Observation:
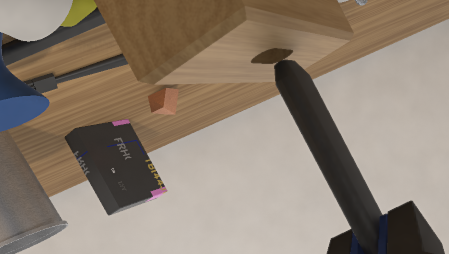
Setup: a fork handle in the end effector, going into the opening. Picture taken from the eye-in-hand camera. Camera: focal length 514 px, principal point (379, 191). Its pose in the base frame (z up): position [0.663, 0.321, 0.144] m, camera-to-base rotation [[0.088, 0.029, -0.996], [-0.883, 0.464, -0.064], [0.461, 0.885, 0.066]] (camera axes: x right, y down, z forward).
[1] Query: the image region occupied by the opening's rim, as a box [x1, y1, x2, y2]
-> [250, 48, 293, 64]
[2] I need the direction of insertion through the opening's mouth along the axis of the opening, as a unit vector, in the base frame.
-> [0.00, 0.00, -1.00]
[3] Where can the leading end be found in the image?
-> (284, 63)
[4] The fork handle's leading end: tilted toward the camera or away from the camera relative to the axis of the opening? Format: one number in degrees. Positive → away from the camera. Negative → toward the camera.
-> 0.0
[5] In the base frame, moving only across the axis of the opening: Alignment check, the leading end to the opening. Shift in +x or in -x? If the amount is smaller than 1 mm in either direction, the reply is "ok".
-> +x
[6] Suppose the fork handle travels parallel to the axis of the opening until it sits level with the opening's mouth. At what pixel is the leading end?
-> (281, 57)
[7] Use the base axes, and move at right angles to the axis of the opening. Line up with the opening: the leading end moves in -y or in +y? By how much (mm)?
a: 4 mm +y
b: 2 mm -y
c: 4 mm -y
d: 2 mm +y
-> d
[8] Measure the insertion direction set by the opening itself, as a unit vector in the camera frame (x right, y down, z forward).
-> [-0.46, -0.89, -0.07]
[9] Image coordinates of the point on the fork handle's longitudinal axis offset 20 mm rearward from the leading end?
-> (326, 143)
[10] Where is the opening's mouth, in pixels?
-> (272, 56)
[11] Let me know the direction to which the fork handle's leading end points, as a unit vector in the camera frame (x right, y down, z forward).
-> [-0.46, -0.89, -0.07]
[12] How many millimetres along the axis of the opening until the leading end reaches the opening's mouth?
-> 1 mm
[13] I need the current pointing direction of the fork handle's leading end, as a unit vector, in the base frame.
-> [0.00, 0.00, -1.00]
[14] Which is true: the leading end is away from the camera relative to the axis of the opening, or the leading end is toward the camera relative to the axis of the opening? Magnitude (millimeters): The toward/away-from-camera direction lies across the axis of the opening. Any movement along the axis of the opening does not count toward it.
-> 4 mm away
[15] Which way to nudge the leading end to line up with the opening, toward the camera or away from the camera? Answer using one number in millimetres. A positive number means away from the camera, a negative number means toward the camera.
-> -4
